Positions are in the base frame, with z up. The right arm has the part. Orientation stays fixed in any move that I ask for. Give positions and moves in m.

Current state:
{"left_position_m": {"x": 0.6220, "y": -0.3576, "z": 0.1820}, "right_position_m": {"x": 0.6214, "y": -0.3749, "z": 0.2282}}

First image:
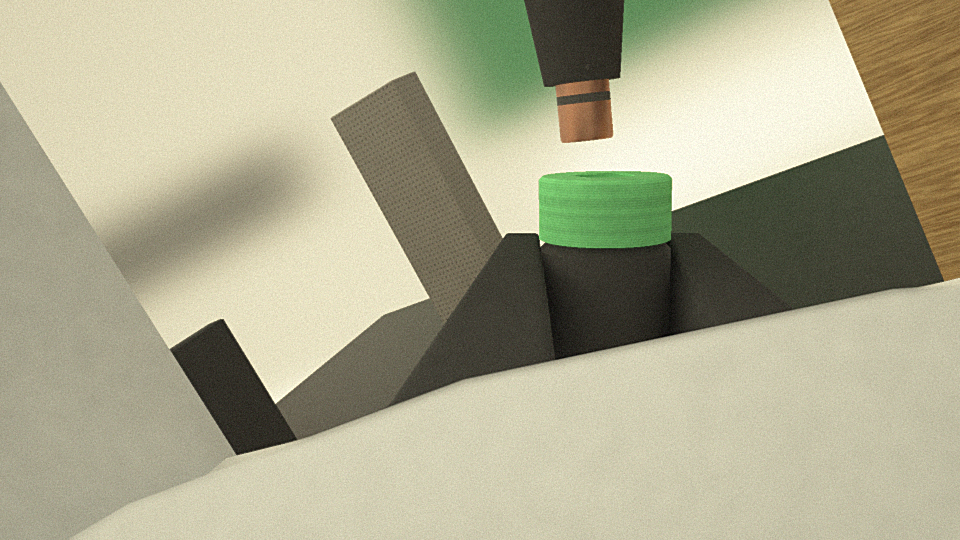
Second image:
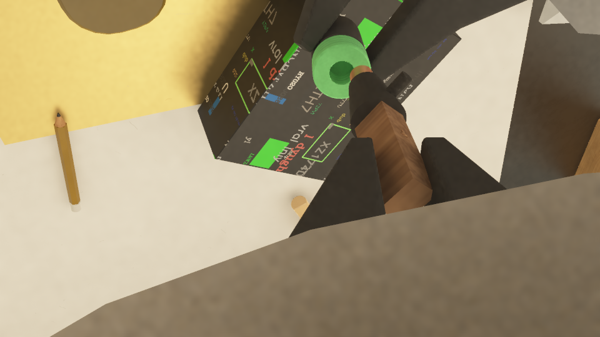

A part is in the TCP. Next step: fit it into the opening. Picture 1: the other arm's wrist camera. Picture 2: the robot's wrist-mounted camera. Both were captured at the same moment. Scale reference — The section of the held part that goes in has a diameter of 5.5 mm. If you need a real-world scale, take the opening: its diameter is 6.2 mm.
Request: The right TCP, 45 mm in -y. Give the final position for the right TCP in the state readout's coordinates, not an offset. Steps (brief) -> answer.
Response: Now at {"x": 0.6214, "y": -0.3749, "z": 0.2282}
Move by {"x": 0.0000, "y": -0.0450, "z": 0.0000}
x: 0.6214 + 0.0000 = 0.6214
y: -0.3749 - 0.0450 = -0.4199
z: 0.2282 + 0.0000 = 0.2282
Final answer: {"x": 0.6214, "y": -0.4199, "z": 0.2282}
